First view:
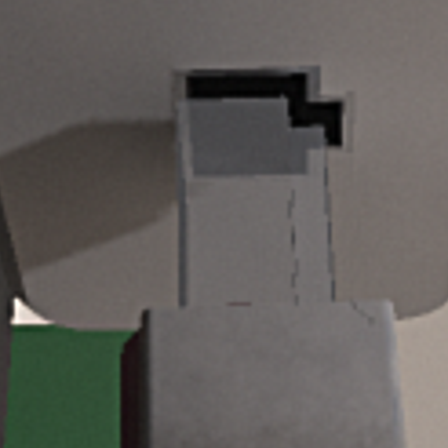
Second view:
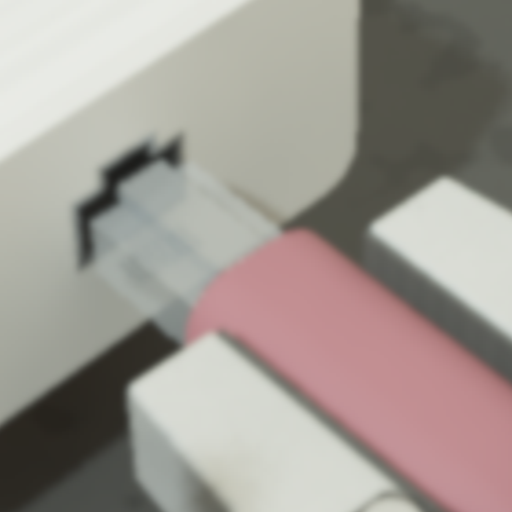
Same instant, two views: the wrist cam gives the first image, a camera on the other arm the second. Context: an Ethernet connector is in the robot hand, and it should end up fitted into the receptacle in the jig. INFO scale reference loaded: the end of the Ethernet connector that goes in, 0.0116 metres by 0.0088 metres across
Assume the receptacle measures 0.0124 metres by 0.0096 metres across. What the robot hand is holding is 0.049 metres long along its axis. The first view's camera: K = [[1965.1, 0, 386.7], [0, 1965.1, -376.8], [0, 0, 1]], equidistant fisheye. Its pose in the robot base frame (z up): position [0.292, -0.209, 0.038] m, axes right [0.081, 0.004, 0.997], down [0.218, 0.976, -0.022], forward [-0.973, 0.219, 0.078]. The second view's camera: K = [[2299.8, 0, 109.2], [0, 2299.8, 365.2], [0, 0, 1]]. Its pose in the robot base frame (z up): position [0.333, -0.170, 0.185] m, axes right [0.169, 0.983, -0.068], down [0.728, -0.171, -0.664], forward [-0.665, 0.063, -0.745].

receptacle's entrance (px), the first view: (248, 126)
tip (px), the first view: (235, 148)
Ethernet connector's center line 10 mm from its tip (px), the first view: (239, 289)
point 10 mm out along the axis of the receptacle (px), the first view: (253, 269)
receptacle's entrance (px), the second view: (130, 201)
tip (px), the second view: (142, 216)
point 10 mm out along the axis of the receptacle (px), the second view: (205, 255)
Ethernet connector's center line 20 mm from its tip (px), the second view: (288, 334)
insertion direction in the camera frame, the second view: [-0.66, -0.53, 0.53]
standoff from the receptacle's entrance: 1.6 mm
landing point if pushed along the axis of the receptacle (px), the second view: (131, 207)
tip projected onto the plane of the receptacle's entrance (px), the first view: (234, 127)
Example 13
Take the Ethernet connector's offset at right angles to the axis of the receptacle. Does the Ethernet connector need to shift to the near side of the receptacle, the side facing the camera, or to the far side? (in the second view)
near
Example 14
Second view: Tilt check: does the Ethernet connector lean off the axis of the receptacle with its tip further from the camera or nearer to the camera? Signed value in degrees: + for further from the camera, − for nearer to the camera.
1
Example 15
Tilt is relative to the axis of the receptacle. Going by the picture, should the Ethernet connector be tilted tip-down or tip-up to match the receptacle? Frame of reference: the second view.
tip-down
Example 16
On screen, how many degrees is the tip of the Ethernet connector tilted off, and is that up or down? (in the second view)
2°, up
